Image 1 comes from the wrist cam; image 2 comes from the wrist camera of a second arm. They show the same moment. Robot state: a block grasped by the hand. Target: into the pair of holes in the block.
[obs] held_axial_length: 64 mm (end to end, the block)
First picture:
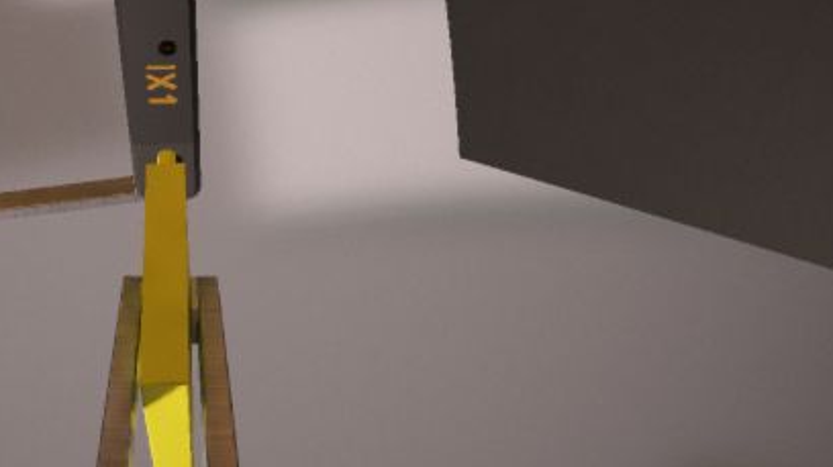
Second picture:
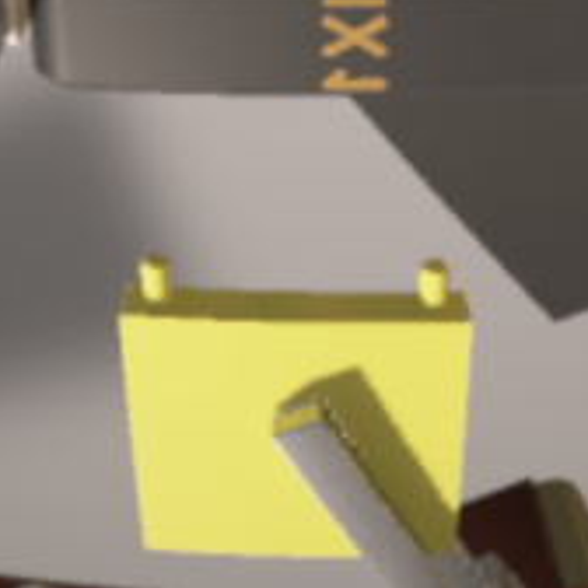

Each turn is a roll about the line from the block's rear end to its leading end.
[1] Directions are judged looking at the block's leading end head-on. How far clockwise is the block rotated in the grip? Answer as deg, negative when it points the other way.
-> 3
